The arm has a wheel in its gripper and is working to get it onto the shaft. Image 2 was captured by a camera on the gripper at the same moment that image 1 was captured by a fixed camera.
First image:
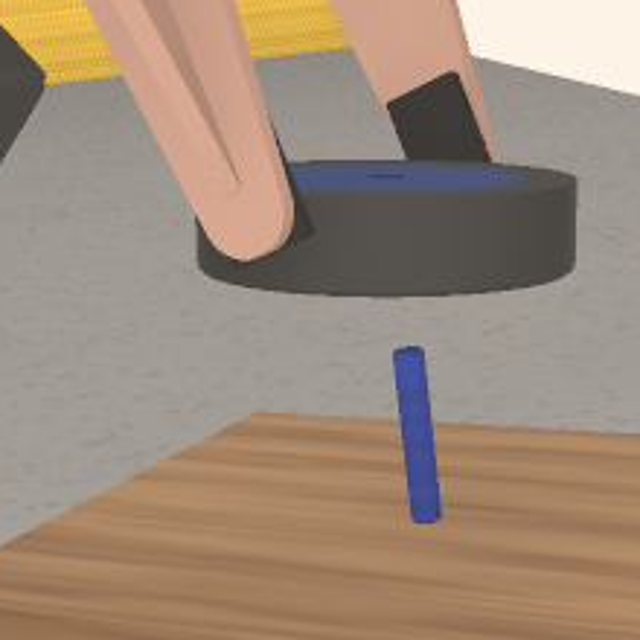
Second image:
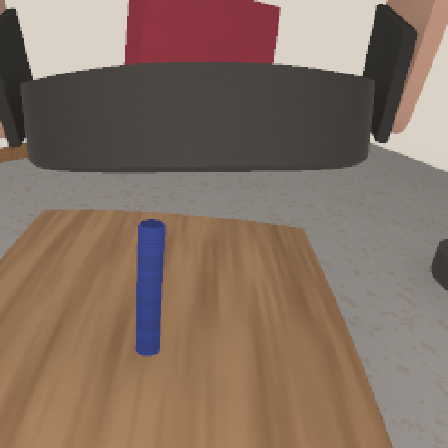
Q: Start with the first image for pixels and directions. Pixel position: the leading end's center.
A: (387, 267)

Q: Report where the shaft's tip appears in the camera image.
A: (408, 349)

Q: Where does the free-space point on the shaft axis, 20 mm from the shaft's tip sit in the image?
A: (392, 210)

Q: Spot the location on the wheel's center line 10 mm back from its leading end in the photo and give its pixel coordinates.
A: (386, 193)

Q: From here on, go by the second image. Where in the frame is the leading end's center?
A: (198, 145)

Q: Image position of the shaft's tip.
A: (152, 223)

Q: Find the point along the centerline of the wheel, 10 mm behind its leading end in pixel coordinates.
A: (197, 83)

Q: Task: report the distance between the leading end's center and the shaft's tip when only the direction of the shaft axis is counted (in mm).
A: 13.4

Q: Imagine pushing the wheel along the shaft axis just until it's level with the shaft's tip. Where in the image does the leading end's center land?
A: (191, 222)

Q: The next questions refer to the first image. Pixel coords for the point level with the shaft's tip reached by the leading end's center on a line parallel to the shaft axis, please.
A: (398, 362)

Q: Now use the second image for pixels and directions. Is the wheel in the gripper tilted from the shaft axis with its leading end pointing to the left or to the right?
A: Right

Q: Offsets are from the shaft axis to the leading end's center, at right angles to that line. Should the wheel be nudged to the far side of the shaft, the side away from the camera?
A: No

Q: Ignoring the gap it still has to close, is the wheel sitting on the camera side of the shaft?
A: No

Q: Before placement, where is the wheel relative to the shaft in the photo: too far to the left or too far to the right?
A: It's too far to the right.

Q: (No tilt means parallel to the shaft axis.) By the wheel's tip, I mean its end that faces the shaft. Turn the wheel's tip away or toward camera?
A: away

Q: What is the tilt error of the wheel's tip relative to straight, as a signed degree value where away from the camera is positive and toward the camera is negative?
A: -4°

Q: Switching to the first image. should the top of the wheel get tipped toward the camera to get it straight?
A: yes

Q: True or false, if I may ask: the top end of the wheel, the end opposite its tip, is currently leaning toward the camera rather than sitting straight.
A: False
